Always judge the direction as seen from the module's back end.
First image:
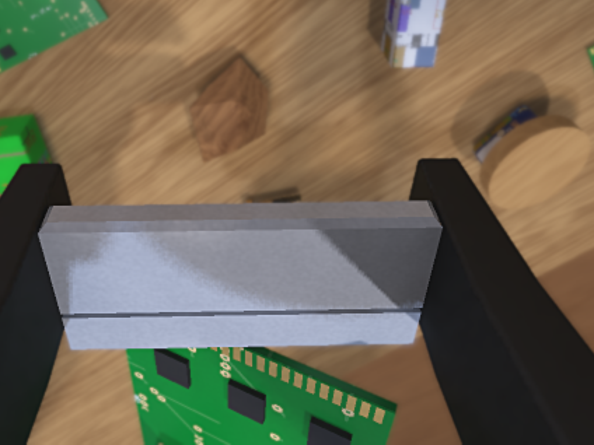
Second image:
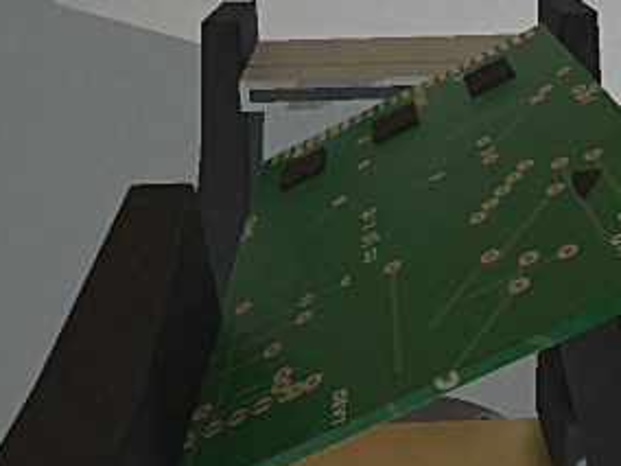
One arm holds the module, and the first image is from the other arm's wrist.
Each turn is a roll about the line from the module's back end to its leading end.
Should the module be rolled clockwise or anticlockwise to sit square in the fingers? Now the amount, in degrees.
clockwise, 26°
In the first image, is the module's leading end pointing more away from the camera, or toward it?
toward
